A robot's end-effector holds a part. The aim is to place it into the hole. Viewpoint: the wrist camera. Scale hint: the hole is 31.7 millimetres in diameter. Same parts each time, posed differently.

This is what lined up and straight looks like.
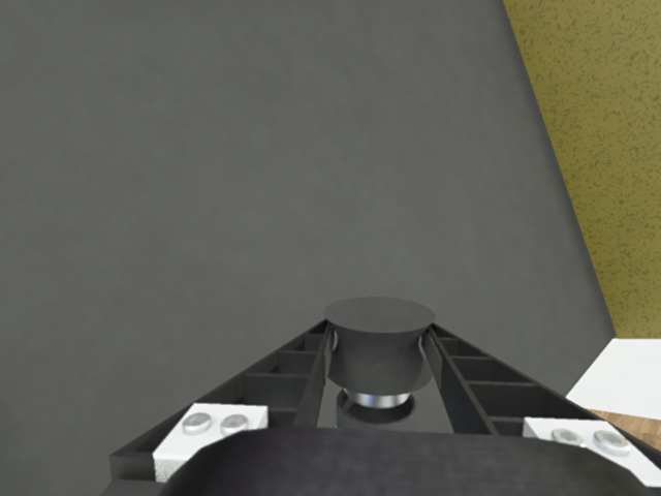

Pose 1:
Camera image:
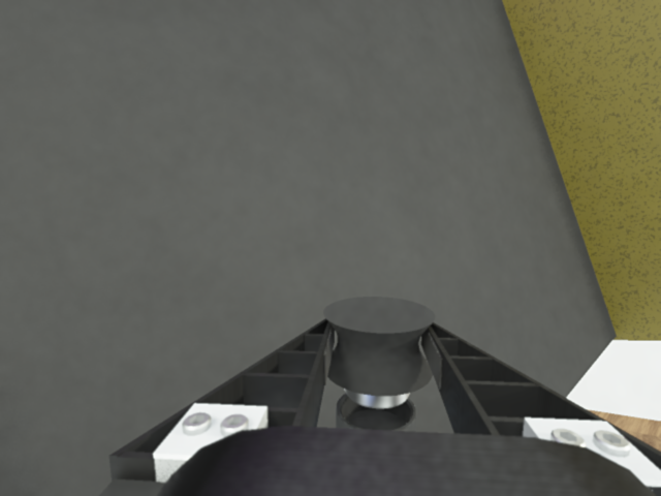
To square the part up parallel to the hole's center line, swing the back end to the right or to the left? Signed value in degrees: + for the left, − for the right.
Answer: 0
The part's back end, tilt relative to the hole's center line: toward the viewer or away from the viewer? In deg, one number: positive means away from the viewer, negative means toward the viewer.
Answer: 0
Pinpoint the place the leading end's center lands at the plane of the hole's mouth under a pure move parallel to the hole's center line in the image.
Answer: [376, 407]

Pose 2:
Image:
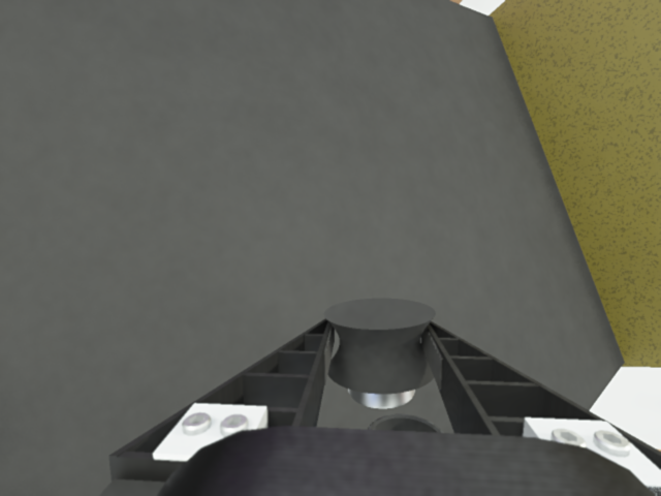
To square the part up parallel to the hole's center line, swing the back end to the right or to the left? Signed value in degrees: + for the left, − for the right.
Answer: -3
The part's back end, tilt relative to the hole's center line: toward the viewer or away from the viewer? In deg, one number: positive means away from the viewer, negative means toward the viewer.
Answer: -2
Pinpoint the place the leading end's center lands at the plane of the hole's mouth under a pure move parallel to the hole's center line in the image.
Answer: [380, 437]

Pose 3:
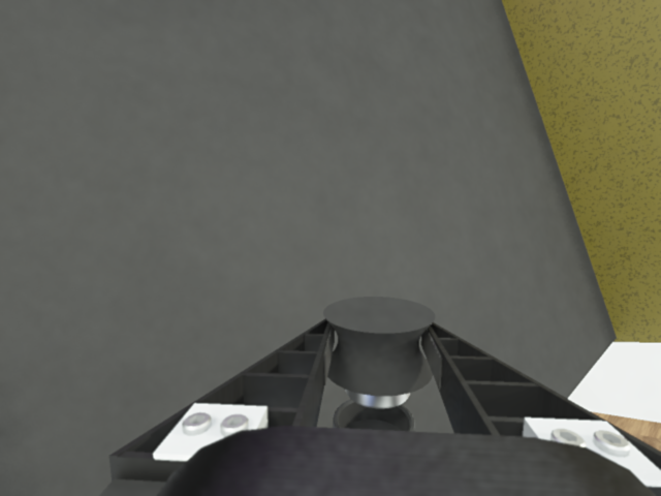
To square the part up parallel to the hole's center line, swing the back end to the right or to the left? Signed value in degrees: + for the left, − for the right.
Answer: 0
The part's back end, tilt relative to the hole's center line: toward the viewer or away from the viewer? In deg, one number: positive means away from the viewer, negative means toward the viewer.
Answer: 0
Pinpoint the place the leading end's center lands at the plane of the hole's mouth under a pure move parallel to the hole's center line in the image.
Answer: [376, 414]

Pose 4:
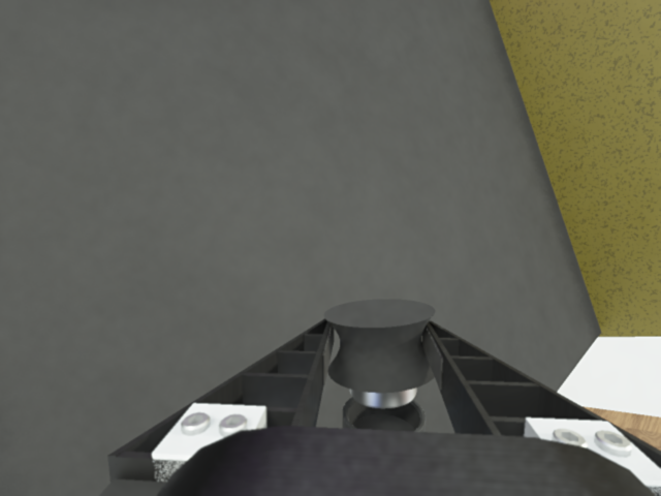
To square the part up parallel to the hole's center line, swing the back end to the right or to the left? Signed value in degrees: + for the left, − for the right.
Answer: -4
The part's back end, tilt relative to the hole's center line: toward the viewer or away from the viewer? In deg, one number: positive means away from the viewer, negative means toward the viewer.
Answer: 3
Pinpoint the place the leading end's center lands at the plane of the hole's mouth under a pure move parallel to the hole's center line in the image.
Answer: [382, 407]

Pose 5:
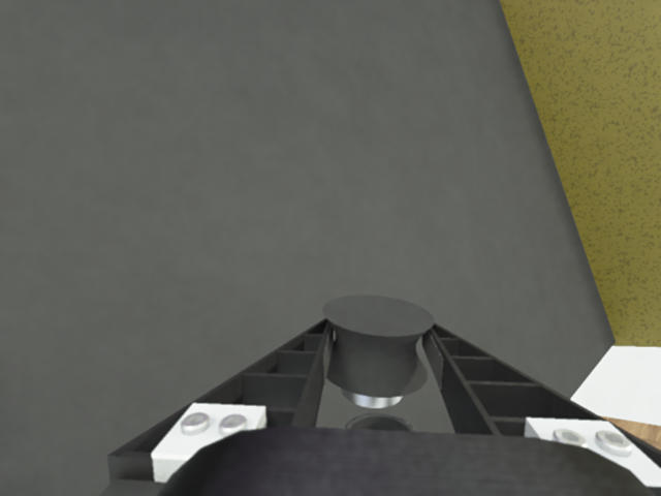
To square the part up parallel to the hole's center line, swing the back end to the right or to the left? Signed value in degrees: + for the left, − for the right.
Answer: 4
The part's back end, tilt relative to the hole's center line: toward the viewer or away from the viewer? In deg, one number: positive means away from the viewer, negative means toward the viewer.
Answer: -2
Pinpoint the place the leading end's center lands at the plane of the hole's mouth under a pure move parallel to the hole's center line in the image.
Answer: [370, 438]

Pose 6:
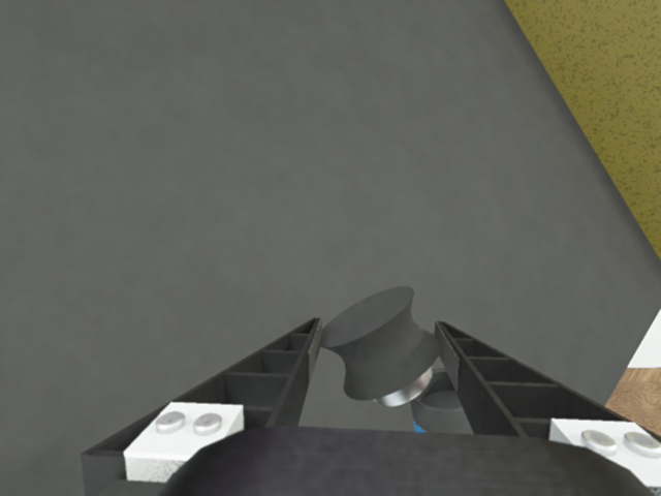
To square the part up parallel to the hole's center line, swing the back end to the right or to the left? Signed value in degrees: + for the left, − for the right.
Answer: -18
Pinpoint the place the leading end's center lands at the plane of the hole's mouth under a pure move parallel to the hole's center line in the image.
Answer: [405, 401]

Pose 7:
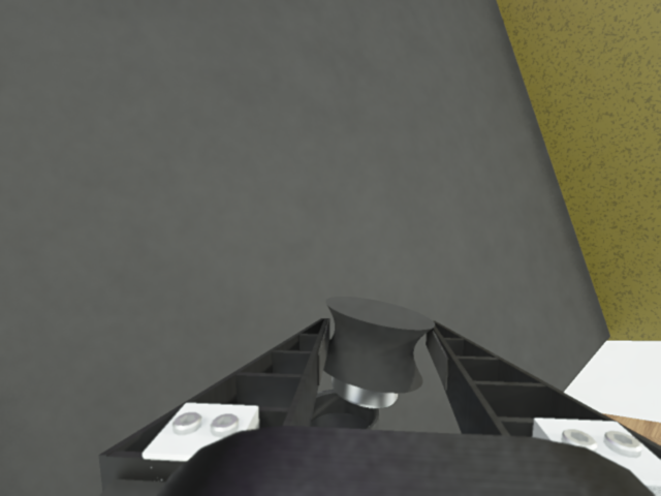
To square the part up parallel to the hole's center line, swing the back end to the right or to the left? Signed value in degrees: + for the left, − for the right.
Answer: 10
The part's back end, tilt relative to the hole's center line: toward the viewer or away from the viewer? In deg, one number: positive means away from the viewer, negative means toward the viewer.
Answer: 5
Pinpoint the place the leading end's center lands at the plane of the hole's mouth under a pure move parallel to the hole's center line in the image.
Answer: [363, 408]
